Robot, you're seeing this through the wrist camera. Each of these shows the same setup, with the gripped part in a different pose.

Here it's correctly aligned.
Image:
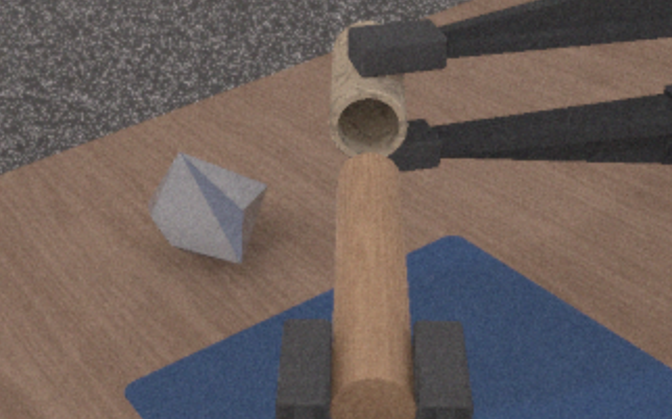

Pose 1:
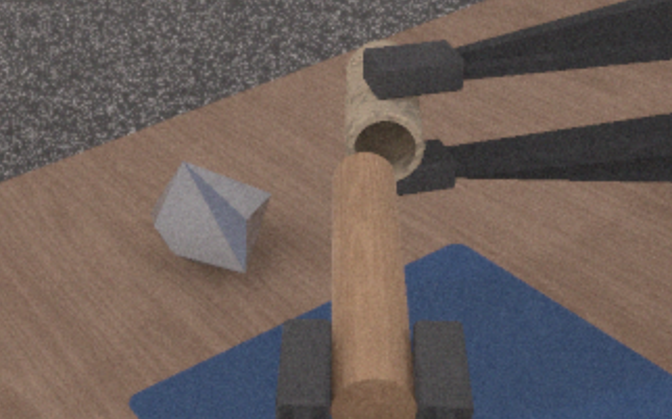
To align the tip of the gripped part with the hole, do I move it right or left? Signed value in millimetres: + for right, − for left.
4
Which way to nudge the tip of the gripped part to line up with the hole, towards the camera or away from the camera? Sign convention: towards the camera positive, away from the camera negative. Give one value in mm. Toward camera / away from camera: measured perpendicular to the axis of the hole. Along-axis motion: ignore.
-4
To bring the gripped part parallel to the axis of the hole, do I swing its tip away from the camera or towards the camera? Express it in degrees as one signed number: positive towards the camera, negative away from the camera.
0
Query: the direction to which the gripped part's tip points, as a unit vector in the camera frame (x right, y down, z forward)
[0.02, -0.60, 0.80]
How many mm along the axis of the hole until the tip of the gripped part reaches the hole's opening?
19 mm

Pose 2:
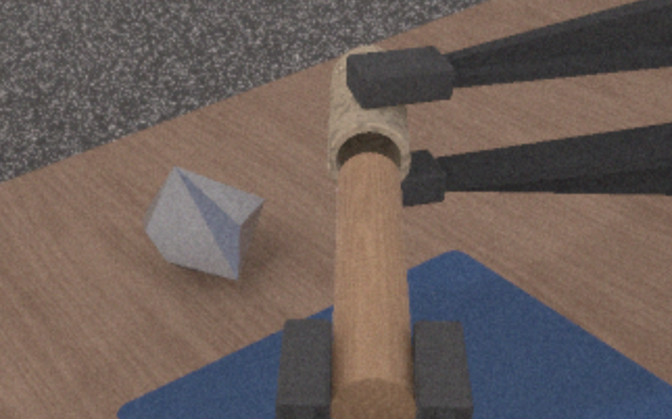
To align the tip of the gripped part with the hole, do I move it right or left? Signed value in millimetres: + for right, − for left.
0
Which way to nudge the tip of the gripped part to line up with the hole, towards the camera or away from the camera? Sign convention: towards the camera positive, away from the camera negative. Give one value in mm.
0
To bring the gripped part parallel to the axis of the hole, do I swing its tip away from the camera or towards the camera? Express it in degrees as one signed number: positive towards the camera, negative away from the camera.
0
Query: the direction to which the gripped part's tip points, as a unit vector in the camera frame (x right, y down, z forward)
[0.04, -0.59, 0.80]
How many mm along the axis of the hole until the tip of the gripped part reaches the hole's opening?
7 mm

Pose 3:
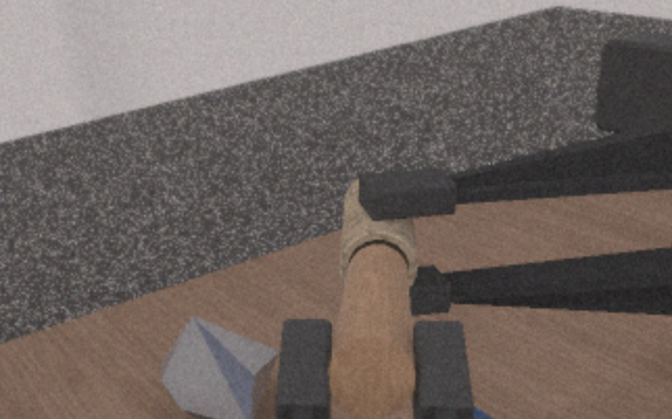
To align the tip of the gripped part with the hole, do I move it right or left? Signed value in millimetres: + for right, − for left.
0
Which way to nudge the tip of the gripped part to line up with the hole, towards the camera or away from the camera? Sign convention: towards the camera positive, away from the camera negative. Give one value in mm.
-3
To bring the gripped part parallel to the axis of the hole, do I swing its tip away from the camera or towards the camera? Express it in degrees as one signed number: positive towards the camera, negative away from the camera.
12
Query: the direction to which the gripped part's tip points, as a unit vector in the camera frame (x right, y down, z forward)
[0.08, -0.25, 0.96]
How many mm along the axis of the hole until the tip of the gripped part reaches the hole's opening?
11 mm

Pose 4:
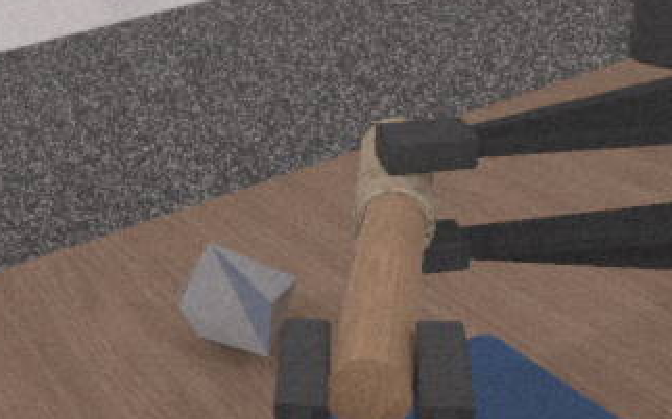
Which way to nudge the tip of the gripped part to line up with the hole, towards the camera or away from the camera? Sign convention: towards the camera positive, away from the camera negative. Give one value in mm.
-2
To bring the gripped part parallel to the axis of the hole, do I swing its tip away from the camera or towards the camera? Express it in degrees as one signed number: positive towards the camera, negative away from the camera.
5
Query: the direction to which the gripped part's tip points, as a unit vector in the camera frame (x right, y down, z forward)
[0.13, -0.44, 0.89]
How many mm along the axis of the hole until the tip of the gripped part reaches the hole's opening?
4 mm

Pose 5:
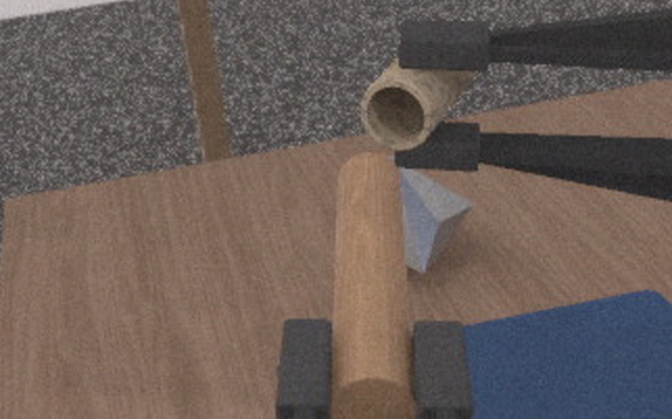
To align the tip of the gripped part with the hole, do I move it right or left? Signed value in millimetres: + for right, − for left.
-5
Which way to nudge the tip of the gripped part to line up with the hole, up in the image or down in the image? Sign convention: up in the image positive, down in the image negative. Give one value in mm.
1
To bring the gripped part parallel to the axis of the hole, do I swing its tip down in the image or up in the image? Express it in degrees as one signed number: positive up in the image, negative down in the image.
-2
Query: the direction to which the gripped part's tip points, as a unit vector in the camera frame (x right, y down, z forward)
[0.04, -0.59, 0.80]
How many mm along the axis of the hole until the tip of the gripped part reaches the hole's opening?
29 mm
